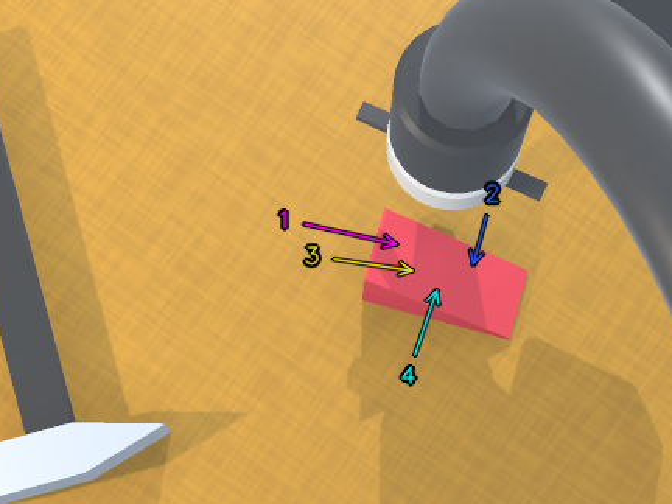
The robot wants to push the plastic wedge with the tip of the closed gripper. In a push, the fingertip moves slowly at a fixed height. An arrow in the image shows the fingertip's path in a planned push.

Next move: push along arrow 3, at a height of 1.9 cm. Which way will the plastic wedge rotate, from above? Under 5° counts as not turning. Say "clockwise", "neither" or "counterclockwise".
neither

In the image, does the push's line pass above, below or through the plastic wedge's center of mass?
Through it

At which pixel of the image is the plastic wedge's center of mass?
[425, 272]

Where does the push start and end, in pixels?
From [333, 259] to [412, 270]
